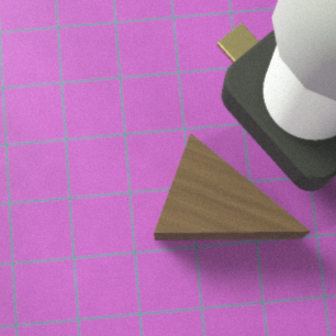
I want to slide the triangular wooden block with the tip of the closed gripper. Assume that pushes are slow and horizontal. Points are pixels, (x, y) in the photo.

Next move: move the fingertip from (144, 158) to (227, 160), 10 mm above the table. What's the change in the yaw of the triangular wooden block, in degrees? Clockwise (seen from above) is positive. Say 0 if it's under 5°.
47
